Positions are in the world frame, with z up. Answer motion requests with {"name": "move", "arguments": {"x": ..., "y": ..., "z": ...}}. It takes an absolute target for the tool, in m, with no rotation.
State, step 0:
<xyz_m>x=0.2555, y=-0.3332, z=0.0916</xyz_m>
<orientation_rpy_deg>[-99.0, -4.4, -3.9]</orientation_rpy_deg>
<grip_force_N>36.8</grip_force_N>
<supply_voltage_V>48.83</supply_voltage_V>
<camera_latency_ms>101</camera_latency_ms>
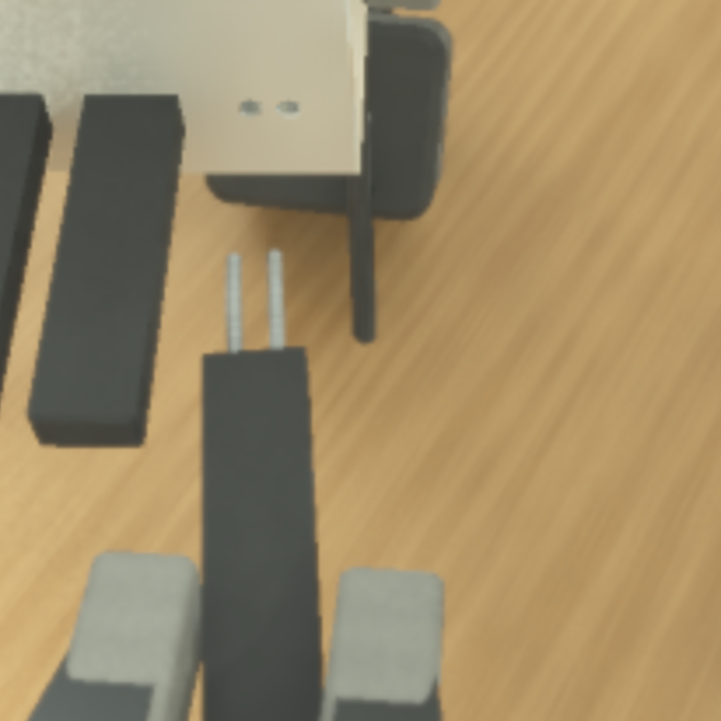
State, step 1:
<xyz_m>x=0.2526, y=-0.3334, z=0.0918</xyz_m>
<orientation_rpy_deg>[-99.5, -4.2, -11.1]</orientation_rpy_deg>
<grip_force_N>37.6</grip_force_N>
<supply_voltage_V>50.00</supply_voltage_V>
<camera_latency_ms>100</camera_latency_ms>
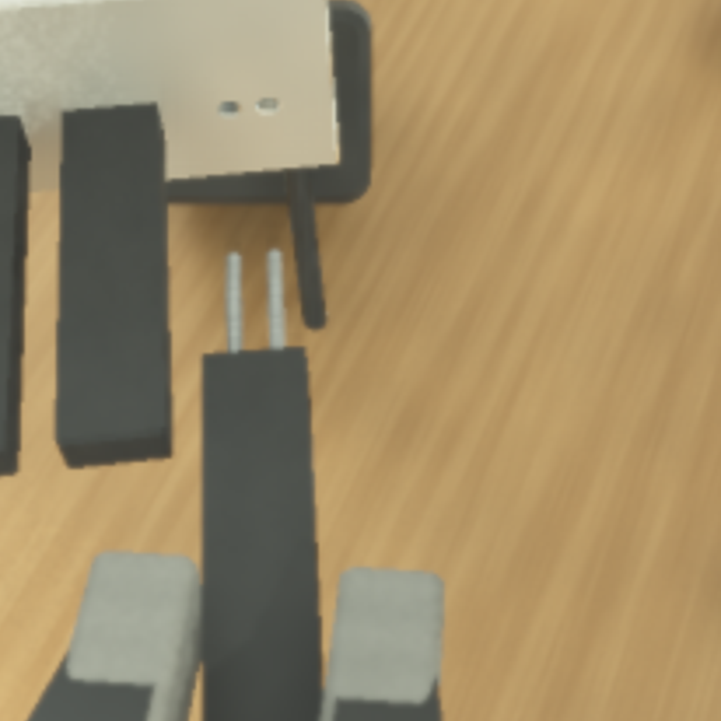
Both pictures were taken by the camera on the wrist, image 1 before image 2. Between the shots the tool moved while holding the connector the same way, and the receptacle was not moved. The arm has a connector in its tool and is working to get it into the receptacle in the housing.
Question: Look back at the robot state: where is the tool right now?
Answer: x=0.2526, y=-0.3334, z=0.0918
